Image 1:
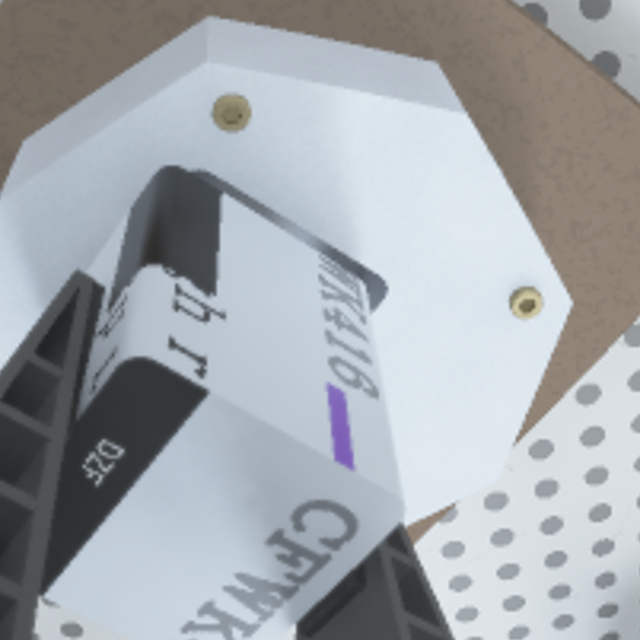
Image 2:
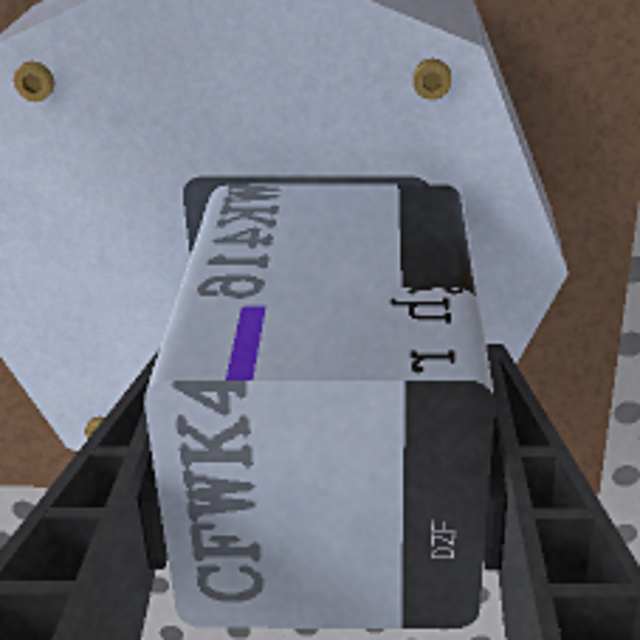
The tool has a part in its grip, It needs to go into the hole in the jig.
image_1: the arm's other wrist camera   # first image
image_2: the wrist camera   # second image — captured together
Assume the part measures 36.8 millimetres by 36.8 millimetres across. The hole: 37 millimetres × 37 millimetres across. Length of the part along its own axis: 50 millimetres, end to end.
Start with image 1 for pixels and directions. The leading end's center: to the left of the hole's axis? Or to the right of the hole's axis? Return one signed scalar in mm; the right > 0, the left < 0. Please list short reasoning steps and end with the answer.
Leading end at (203, 314), hole at (228, 314)
Gap along the axis ≈ 3.5 mm
Pushed straight in, it lands at (203, 302)
Its miss has a component of 25.3 px to the left
Scale that way ≈ 6.49 px/mm
Offset = 25.3 / 6.49 = 3.9 mm
=> -3.9

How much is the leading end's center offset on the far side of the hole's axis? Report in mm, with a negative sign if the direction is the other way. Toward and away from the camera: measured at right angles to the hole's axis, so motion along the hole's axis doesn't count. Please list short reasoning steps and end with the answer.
Image 1: leading end at (203, 314), hole at (228, 314)
Image 2: leading end at (338, 296), hole at (311, 287)
Let g be the gap along the axis, d the offset away from image 1's camera, and s the offset to the right in image 1
s ≈ -3.9 mm
In image 1 it looks 0.0 mm out along the axis: 0.52 g + 0.85 d + 0.02 s = 0.0
In image 2 it looks 0.7 mm out along the axis: 0.49 g - 0.63 d + 0.6 s = 0.7
Solving: g = 3.5 mm, d = -2.1 mm
=> -2.1

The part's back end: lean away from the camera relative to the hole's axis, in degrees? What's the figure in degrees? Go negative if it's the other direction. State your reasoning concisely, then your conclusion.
Leading end at (203, 314)
30 mm back along its center line: (194, 434)
If it were straight, that would be at (199, 437)
The difference has a component of 3.0 px nearer to the camera
At about 6.17 px/mm, that's 3.0 / 6.17 = 0.5 mm
Its back end leans asin(0.5 / 30) = 1° that way, so its leading end points further from the camera
=> -1

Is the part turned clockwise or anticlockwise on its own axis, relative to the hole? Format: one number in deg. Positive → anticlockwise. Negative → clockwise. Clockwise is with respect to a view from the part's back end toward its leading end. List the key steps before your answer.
Across its leading end, its midline runs from (99, 253) to (301, 372)
Matched to the hole, that would run from (98, 254) to (302, 371)
So it's rolled about 1° clockwise
=> -1

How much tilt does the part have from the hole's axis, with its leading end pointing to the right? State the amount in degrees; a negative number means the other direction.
1
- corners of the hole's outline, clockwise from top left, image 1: (192, 161), (396, 285), (259, 444), (66, 343)
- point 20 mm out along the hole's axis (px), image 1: (229, 389)
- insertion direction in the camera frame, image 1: [-0.01, -0.56, 0.83]
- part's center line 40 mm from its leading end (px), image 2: (327, 461)
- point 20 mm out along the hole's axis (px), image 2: (299, 357)
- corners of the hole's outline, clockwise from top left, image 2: (180, 176), (432, 176), (428, 386), (205, 384)
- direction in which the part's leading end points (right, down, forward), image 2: [0.02, -0.55, 0.84]
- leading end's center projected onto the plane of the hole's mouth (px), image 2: (339, 285)

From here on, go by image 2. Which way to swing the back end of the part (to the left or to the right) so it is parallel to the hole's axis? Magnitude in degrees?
left, 2 deg

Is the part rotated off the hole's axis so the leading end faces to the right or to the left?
left
